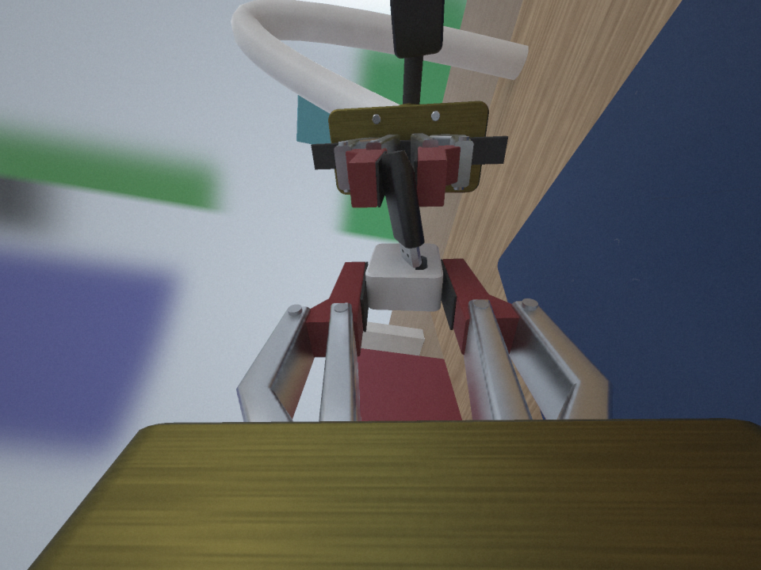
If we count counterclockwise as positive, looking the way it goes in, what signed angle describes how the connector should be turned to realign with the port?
-21°
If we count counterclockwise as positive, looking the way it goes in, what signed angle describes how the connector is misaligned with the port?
21°
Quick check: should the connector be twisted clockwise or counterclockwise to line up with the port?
clockwise
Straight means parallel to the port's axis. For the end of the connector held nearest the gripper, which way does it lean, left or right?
left
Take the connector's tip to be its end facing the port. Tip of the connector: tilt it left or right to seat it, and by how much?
Left by 10°
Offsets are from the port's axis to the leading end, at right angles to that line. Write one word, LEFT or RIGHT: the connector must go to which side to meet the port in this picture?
RIGHT
